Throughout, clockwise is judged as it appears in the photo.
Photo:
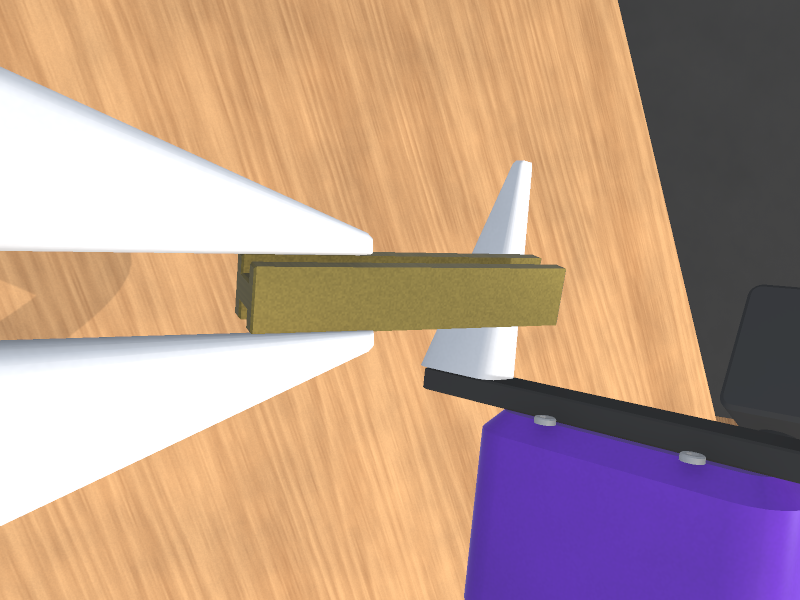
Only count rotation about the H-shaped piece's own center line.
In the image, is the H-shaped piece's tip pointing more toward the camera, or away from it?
away
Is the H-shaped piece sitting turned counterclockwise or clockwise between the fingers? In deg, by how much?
clockwise, 16.5 deg
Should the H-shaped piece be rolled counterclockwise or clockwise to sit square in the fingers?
counterclockwise
